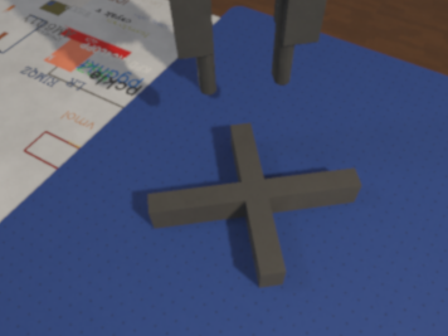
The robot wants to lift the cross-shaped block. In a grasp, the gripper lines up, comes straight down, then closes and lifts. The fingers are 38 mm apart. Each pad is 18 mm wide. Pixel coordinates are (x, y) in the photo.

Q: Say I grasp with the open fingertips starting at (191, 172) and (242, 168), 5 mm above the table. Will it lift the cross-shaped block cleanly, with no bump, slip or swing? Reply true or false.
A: false
